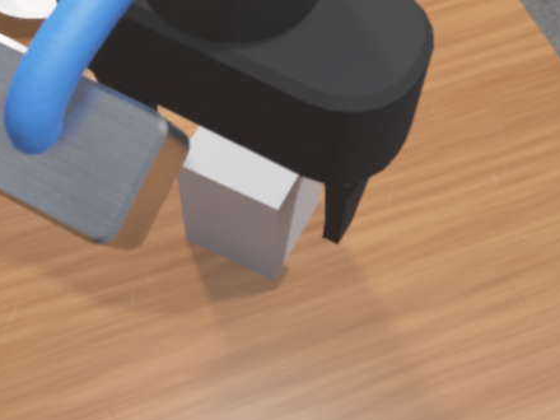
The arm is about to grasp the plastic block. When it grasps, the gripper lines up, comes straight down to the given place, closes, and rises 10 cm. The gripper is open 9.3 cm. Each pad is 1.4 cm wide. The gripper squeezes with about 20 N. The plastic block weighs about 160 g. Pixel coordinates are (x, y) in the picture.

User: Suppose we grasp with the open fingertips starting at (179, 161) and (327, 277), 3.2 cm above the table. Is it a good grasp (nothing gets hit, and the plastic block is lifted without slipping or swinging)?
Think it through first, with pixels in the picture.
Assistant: Way in: clear.
The fingers overlap it by 3.8 cm from their tips.
Width at the pads: 5.3 cm
Once gripped, the pads press on it about 5° from head-on.
Weight: about 160 g
Center of mass: (253, 183), 1.5 cm horizontally from the middle of where it's gripped
The pads can hold that.
Answer: Yes.
